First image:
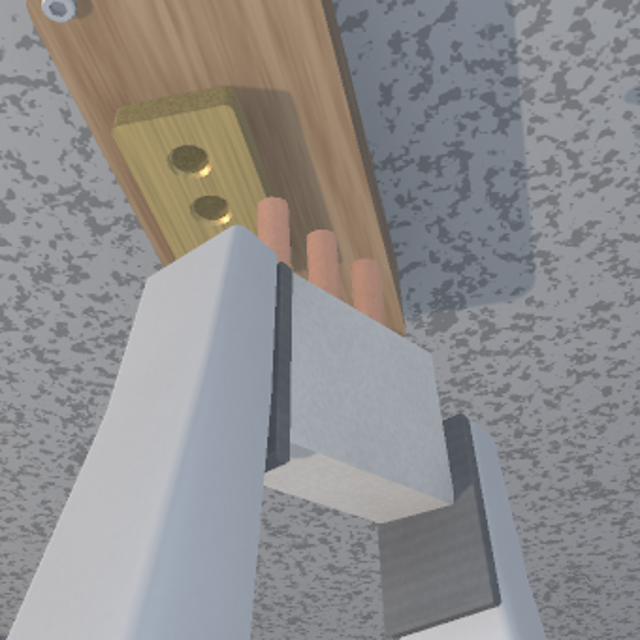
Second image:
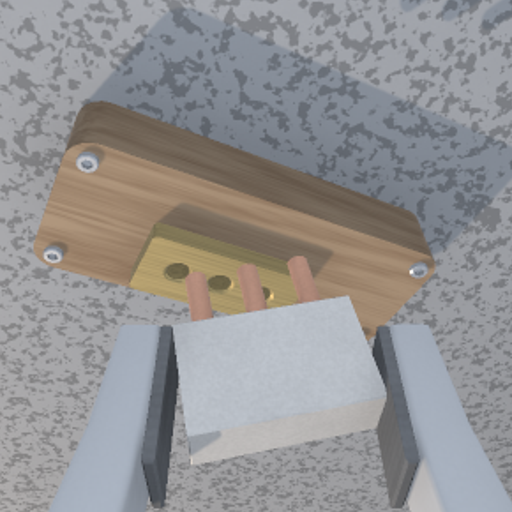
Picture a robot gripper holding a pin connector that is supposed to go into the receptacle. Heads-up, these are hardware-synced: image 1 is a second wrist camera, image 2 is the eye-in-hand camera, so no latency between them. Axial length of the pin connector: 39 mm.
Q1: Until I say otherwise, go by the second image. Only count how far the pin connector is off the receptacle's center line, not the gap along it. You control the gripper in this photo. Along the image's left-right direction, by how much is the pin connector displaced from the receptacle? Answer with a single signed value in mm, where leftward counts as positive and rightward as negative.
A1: -7 mm

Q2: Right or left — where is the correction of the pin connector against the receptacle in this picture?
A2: Left

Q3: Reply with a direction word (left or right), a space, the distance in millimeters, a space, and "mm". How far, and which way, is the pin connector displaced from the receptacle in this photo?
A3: right 7 mm

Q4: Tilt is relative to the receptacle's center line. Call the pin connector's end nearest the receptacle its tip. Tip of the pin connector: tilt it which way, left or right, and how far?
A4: 9° to the right

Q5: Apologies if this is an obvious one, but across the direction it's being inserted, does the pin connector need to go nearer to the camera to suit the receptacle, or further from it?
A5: further

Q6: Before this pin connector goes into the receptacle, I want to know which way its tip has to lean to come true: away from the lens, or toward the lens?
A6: Away from the lens

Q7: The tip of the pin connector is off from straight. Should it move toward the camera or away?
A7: away

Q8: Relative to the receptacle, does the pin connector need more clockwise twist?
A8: Yes.

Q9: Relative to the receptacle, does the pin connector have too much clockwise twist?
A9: No.

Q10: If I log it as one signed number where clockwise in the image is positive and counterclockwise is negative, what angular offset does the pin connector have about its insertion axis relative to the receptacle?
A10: -26°
